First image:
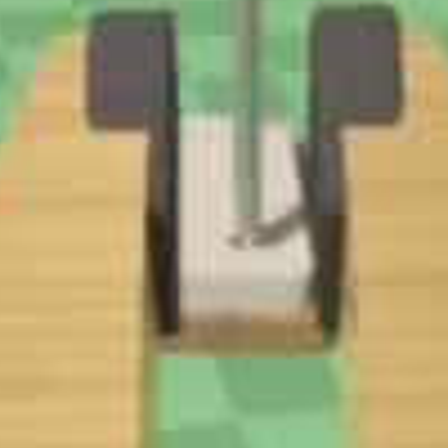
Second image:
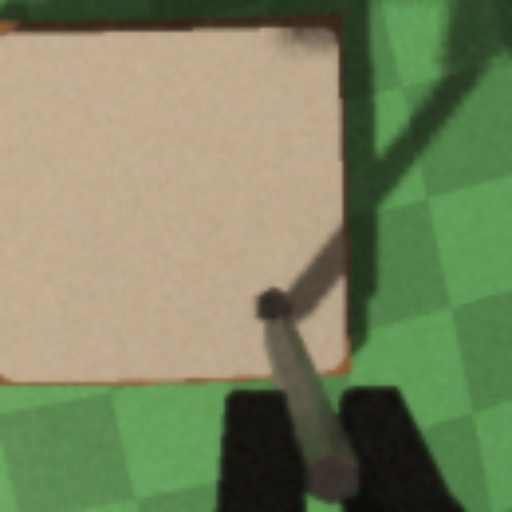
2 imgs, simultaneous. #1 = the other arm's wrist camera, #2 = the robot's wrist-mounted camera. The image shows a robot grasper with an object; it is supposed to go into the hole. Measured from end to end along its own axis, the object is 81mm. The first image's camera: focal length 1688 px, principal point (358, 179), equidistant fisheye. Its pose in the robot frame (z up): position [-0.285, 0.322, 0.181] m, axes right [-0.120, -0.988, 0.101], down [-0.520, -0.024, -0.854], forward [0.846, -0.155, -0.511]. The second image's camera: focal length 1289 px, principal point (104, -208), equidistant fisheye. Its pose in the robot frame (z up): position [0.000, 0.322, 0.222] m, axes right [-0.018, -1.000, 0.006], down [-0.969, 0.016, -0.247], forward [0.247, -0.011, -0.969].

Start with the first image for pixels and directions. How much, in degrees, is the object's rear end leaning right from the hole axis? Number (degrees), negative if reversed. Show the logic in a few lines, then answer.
Tip at (248, 225)
30 mm back along its center line: (247, 76)
If it were straight, that would be at (260, 75)
The difference has a component of 13.5 px left
At about 5.98 px/mm, that's 13.5 / 5.98 = 2.3 mm
Its rear end leans asin(2.3 / 30) = 4° that way, so its tip points right
=> -4
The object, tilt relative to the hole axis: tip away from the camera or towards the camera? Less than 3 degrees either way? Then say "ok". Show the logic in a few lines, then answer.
If it were straight, the object would be seen about 57° from end-on
It's seen about 56° from end-on
Its rear end leans 57 - 56 = 1° towards the camera, so its tip points away from the camera
=> ok
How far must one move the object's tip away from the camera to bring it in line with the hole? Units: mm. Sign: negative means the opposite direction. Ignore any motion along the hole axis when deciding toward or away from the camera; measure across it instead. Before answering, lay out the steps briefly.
Tip at (248, 225), hole at (245, 239)
Gap along the axis ≈ 5.2 mm
Pushed straight in, it lands at (246, 250)
Its miss has a component of 11.2 px towards the camera
Scale that way ≈ 3.07 px/mm
Offset = 11.2 / 3.07 = 3.6 mm
=> +3.6
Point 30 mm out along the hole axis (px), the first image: (257, 92)
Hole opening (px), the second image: (275, 305)
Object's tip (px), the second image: (279, 333)
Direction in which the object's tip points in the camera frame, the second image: [0.07, 0.24, 0.97]
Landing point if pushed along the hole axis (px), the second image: (275, 328)
